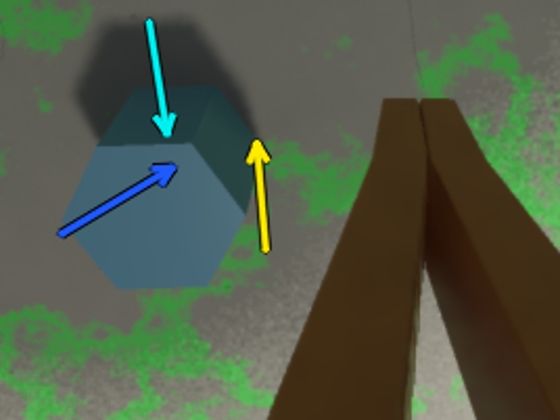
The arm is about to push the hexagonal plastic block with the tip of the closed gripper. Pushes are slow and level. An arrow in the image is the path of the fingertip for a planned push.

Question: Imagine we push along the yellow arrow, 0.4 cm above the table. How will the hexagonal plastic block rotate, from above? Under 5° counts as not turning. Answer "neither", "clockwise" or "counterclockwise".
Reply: counterclockwise
